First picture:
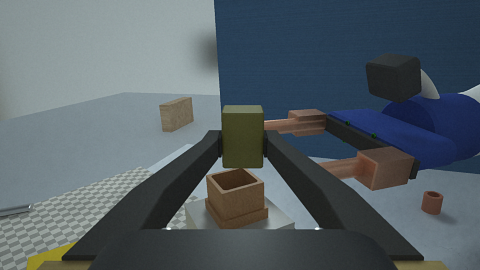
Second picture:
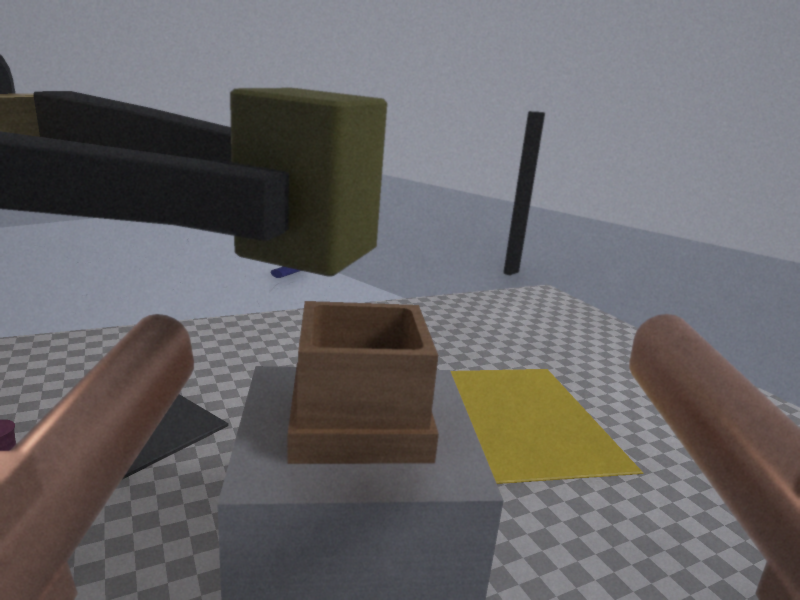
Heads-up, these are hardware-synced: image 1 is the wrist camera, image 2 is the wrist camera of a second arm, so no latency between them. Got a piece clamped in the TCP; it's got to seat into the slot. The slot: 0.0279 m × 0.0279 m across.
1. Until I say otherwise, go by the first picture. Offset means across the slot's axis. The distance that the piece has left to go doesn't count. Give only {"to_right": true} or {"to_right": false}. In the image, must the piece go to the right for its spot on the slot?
{"to_right": false}

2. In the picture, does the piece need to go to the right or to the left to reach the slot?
It needs to go to the left.

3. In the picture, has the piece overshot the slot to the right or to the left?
It has overshot to the right.

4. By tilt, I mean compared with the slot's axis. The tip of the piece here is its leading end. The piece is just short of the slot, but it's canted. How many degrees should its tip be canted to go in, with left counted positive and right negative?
-2°

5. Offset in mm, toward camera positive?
13.6 mm

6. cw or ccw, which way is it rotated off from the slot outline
cw
